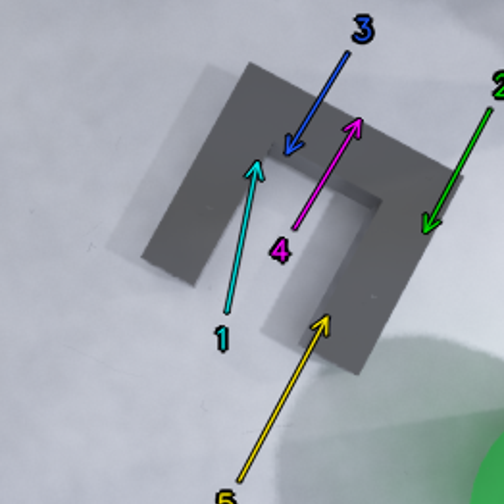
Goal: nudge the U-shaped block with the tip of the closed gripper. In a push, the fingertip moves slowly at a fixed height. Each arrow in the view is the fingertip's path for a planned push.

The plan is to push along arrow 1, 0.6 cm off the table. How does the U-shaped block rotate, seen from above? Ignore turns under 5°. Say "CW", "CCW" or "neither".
CW
